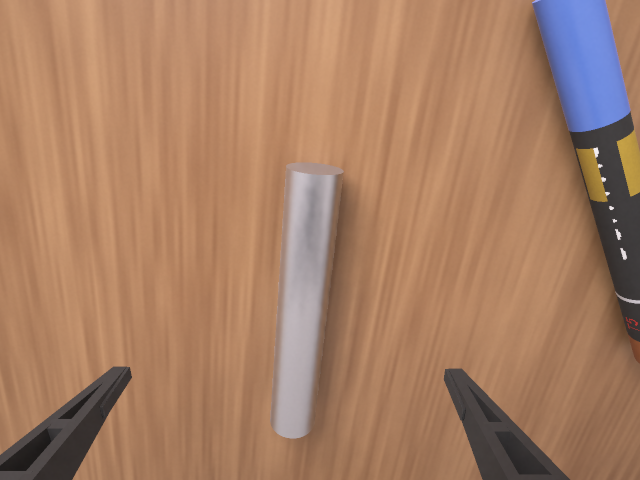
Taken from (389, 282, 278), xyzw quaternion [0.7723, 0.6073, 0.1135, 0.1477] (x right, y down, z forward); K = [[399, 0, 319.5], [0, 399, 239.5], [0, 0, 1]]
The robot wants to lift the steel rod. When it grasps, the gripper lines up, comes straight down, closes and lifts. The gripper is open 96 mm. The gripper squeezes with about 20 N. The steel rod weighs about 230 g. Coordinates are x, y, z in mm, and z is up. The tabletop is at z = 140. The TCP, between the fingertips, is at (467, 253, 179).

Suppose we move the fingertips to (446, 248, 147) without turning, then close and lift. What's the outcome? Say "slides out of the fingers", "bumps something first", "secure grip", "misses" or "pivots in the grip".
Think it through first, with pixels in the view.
Open fingertips: (135, 271) and (400, 273)
Their height above the table: 7 mm
Way in: clear.
The fingers overlap it by 11 mm from their tips.
Width at the pads: 18 mm
Once gripped, the pads press on it head-on.
Weight: about 230 g
Center of mass: (302, 310), 15 mm horizontally from the middle of where it's gripped
The pads can hold that.
Answer: secure grip

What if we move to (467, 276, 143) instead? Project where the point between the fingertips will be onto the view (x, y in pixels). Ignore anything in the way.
(353, 299)

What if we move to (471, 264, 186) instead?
(326, 394)
